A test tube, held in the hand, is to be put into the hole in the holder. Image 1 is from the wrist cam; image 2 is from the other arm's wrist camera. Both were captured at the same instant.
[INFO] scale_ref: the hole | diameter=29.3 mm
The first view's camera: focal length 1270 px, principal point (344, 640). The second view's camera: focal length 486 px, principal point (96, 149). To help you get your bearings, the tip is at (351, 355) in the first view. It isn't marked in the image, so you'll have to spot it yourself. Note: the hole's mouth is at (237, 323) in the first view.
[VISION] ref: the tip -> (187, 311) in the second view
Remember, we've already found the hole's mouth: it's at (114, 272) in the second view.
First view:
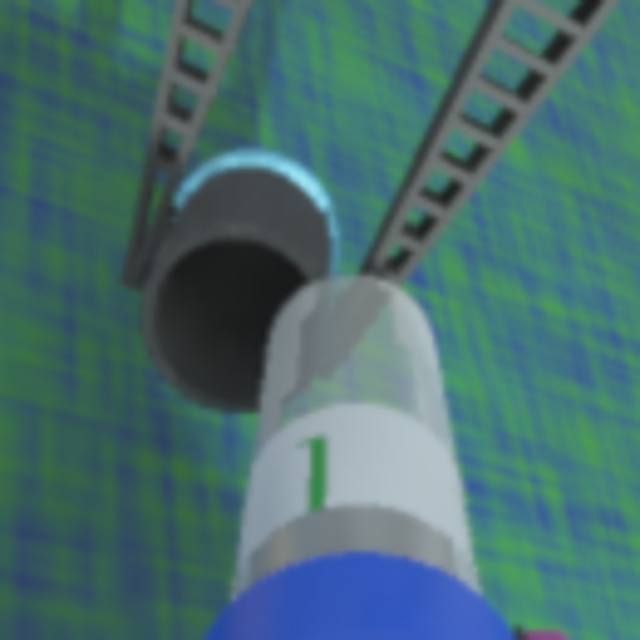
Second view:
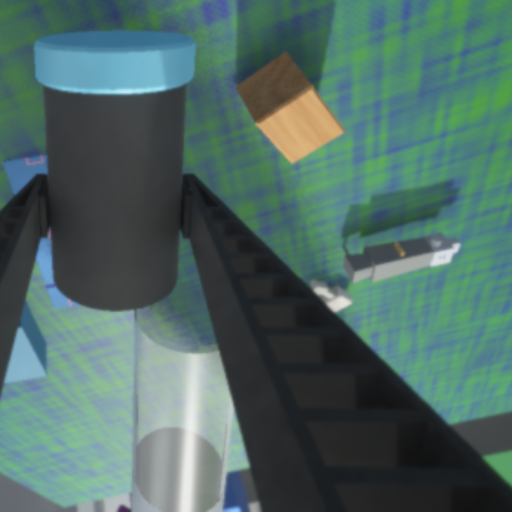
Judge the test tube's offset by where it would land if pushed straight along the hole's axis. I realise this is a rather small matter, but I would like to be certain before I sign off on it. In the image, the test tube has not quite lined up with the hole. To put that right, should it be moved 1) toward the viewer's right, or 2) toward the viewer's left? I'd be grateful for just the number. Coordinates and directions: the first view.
2
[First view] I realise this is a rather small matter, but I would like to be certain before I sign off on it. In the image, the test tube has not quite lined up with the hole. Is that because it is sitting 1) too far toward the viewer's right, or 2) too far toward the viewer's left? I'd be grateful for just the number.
1
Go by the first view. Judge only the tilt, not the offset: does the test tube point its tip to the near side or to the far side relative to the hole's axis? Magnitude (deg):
1° to the near side
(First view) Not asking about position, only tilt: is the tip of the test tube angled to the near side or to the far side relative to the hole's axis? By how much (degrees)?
1° to the near side
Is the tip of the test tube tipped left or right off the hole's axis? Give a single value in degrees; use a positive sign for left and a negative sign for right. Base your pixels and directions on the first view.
-1
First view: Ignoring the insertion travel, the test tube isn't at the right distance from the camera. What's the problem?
It's too far from the camera.
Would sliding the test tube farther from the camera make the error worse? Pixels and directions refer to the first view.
Yes
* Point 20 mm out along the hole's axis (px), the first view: (229, 359)
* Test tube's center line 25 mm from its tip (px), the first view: (352, 410)
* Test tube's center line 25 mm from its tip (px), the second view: (183, 384)
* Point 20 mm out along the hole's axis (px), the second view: (115, 333)
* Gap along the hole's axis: 7.9 mm
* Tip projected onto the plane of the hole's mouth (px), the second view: (189, 285)
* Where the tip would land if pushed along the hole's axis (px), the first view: (350, 341)
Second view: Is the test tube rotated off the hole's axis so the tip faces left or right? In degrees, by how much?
0°
